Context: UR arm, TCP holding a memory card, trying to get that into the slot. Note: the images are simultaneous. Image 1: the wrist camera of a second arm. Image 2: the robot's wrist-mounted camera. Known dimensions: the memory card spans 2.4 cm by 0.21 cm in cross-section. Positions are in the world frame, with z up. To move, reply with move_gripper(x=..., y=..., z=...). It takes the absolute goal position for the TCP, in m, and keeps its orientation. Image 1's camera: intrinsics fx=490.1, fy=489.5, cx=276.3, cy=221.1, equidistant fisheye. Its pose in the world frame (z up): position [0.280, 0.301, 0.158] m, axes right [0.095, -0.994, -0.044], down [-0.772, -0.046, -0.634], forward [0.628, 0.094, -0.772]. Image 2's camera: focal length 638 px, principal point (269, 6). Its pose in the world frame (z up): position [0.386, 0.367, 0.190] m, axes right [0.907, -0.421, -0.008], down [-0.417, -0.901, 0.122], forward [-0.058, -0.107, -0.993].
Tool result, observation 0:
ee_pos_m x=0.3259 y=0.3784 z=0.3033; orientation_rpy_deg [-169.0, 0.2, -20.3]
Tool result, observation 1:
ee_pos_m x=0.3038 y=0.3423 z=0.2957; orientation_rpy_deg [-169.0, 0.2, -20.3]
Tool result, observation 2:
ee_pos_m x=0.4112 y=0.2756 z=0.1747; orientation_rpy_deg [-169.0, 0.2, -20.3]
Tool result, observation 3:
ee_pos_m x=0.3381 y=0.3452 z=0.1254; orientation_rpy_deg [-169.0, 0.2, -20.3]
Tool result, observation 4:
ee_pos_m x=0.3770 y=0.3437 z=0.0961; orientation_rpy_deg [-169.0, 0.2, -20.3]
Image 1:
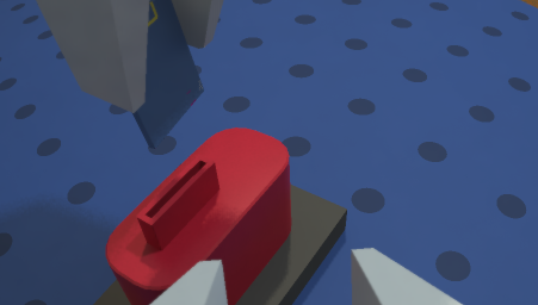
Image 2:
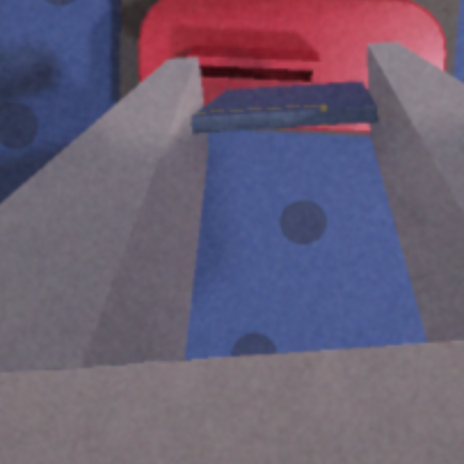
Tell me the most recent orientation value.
[-169.0, 0.2, -20.3]

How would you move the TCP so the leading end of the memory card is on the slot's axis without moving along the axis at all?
move_gripper(x=0.3693, y=0.3459, z=0.0961)

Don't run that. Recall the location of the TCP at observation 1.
x=0.3038 y=0.3423 z=0.2957

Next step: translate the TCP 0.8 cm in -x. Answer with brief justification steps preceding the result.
Now at x=0.3770 y=0.3437 z=0.0961
Move by x=-0.0080 y=0.0000 z=0.0000
x: 0.3770 - 0.0080 = 0.3690
y: 0.3437 + 0.0000 = 0.3437
z: 0.0961 + 0.0000 = 0.0961
Answer: move_gripper(x=0.3690, y=0.3437, z=0.0961)
